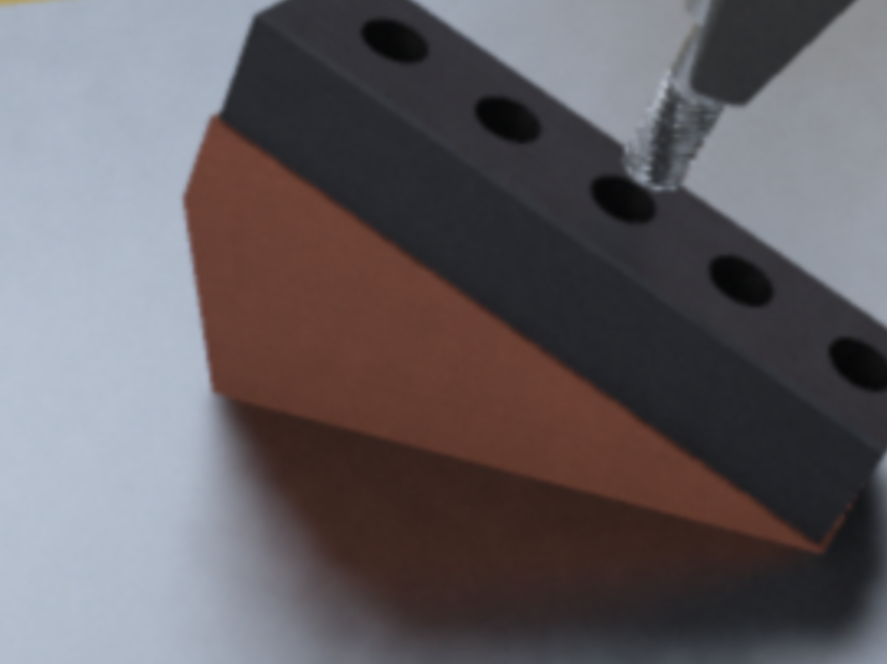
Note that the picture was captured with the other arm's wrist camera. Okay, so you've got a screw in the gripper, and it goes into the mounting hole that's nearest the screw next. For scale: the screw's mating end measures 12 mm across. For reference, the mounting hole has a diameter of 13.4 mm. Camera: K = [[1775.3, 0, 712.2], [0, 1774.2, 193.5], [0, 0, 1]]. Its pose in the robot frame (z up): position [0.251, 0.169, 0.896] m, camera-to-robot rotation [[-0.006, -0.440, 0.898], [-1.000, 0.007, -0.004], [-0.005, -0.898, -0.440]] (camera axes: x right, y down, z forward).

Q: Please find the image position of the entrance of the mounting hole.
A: [623, 199]
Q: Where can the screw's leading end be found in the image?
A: [652, 170]
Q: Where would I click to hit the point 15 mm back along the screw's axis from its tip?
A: [685, 108]
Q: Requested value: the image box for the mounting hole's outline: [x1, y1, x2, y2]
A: [590, 174, 656, 224]
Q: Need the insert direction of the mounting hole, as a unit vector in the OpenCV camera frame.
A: [-0.41, 0.72, 0.56]
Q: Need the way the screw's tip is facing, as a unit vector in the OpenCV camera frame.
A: [-0.41, 0.71, 0.56]
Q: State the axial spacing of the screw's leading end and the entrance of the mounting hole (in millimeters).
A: 10 mm
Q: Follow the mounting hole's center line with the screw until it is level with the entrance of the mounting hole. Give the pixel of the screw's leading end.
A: [630, 210]
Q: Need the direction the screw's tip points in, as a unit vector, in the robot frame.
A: [0.19, 0.42, -0.89]
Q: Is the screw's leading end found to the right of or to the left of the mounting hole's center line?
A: Right
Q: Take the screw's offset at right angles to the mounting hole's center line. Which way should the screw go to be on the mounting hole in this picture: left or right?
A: left
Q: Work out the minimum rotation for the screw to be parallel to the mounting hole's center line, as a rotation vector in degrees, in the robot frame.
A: [0, 0, 0]
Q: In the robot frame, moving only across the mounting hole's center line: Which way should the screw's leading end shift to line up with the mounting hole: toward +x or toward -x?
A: +x
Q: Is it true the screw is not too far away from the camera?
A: Yes
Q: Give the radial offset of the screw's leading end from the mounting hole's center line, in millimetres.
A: 3 mm
